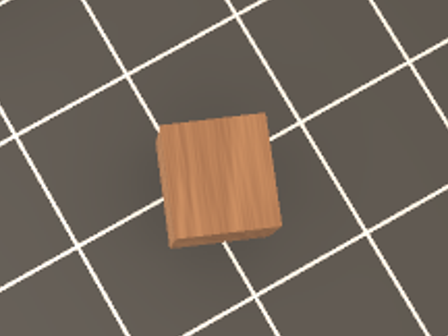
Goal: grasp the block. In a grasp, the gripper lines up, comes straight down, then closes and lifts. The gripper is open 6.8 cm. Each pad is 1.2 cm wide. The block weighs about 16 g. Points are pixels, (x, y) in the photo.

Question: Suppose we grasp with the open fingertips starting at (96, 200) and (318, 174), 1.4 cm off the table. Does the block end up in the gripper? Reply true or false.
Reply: true
